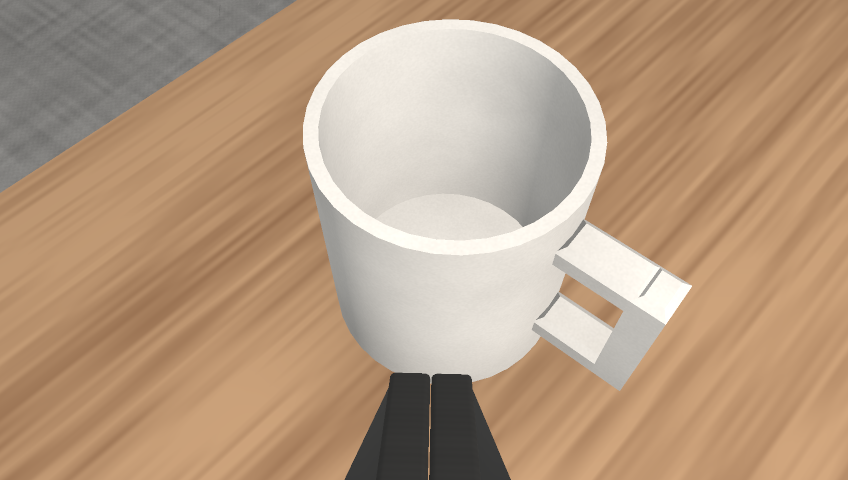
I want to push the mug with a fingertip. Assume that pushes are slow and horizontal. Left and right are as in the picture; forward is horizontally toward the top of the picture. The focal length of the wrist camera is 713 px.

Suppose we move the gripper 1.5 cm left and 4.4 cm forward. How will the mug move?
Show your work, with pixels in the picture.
The push goes from (430, 399) to (361, 209).
In the picture, it goes mostly up.
The center of mass is at (466, 237). Projected to the push's height, it's at (474, 156).
The push's line passes left of the center of mass.
Pushing up, left of the center of mass, turns it clockwise.
Answer: It slides, and turns clockwise by about 20° (seen from above).
